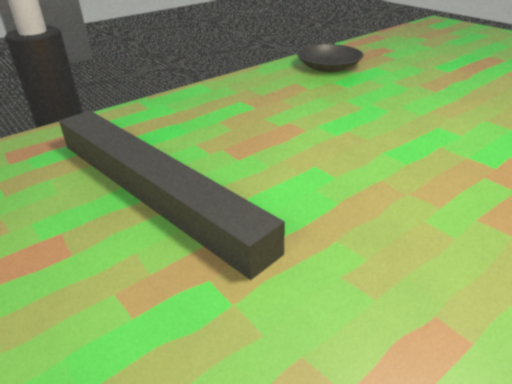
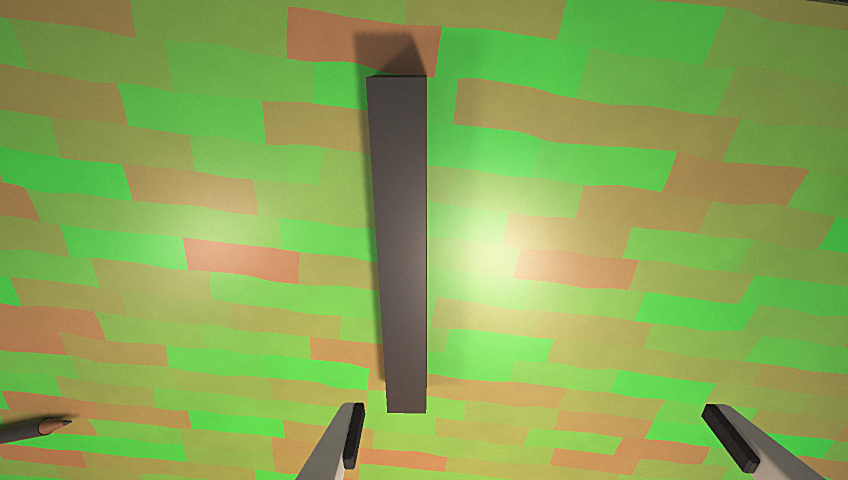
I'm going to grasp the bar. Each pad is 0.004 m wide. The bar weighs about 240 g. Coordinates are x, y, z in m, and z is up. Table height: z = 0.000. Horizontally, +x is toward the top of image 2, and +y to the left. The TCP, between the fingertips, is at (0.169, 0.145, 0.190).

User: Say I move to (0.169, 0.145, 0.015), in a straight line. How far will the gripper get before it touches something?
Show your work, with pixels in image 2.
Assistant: Path of the gripper's tip: (531, 408) to (470, 186)
Height above the table: 0.190 m to 0.015 m
After 0.160 m, a finger hits the bar at (404, 197).
Answer: About 0.160 m

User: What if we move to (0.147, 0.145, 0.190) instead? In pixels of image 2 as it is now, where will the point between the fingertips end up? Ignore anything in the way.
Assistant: (521, 465)

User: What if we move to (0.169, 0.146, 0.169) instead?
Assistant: (508, 348)

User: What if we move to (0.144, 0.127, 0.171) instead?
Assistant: (563, 412)

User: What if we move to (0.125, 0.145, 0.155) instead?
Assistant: (495, 411)

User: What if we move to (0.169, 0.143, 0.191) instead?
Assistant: (538, 411)

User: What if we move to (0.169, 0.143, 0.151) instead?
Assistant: (509, 311)

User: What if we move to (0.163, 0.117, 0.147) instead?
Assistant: (580, 318)

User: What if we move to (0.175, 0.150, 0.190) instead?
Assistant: (509, 389)
